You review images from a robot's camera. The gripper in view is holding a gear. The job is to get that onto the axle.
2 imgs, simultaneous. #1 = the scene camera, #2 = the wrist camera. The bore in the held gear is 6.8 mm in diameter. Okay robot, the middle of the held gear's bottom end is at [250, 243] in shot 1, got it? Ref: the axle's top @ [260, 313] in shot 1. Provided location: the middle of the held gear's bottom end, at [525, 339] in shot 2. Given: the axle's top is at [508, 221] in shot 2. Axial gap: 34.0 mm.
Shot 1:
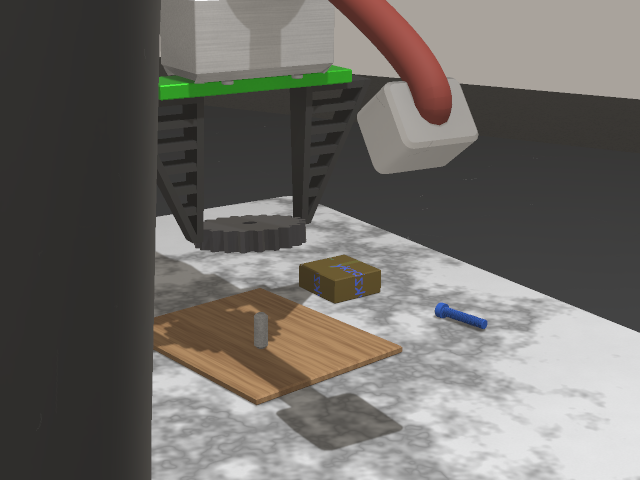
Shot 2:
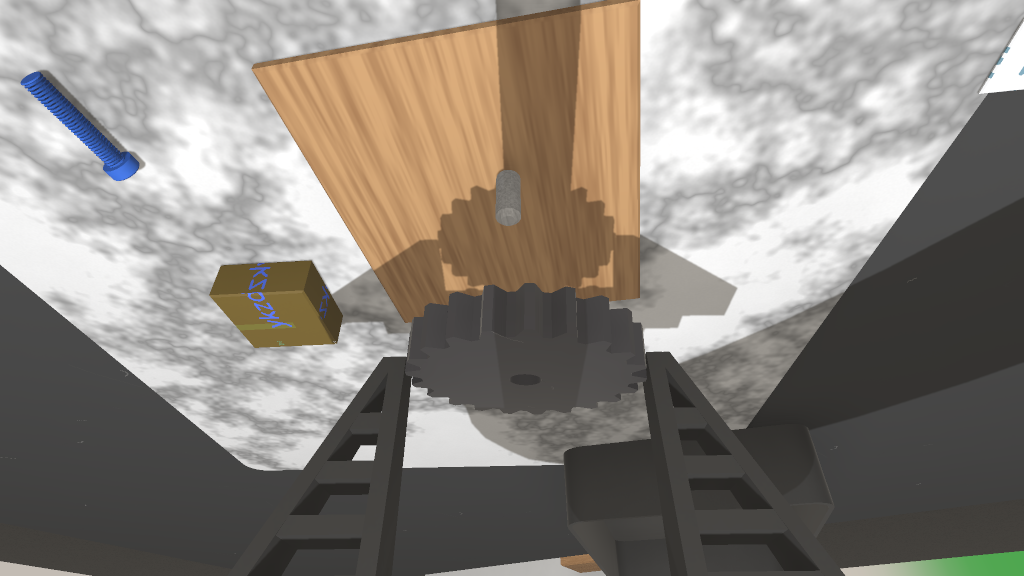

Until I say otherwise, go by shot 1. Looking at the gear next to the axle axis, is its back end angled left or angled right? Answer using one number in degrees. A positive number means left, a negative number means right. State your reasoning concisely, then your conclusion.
Leading end at [250, 243]
10 mm back along its center line: [249, 221]
If it were straight, that would be at [250, 221]
The difference has a component of 0.8 px left
At about 2.23 px/mm, that's 0.8 / 2.23 = 0.4 mm
Its back end leans asin(0.4 / 10) = 2° that way, so its leading end points right
=> 2

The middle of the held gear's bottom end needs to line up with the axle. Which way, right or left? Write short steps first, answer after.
Leading end at [250, 243], axle at [260, 313]
Gap along the axis ≈ 34.0 mm
Pushed straight on, it lands at [251, 313]
Its miss has a component of 9.6 px left
Scale that way ≈ 2.17 px/mm
Offset = 9.6 / 2.17 = 4.4 mm
=> right

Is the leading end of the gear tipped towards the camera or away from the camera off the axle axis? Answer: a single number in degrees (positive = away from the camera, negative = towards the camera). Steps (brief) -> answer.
Leading end at [250, 243]
10 mm back along its center line: [249, 221]
If it were straight, that would be at [250, 221]
The difference has a component of 0.8 px away from the camera
At about 0.62 px/mm, that's 0.8 / 0.62 = 1.3 mm
Its back end leans asin(1.3 / 10) = 7° that way, so its leading end points towards the camera
=> -7
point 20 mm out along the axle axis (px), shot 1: [260, 272]
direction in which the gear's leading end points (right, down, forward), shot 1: [0.04, 0.99, 0.17]
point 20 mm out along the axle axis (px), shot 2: [508, 283]
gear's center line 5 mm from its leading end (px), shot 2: [525, 361]
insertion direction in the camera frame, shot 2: [0.00, -0.80, 0.60]
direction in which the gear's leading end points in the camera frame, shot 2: [0.02, -0.87, 0.49]
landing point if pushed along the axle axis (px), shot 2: [523, 226]
